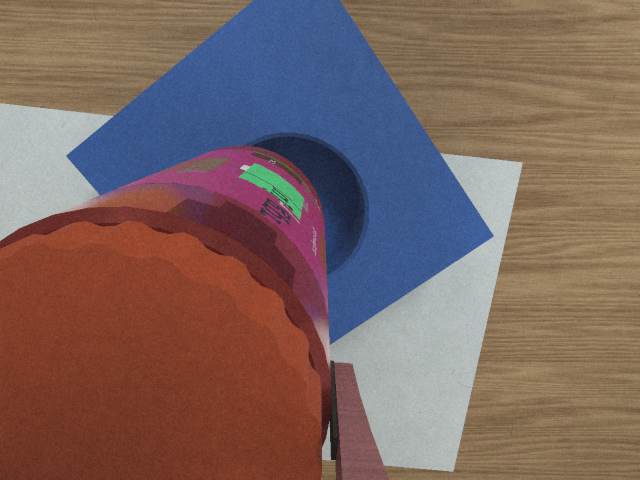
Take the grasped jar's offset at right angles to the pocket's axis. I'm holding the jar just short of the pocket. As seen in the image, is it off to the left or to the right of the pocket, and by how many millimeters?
To the left, 16 mm
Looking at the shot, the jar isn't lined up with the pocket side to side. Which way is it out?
Left
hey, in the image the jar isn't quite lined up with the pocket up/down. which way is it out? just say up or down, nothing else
up
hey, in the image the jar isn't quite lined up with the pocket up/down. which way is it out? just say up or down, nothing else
up
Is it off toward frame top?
Yes
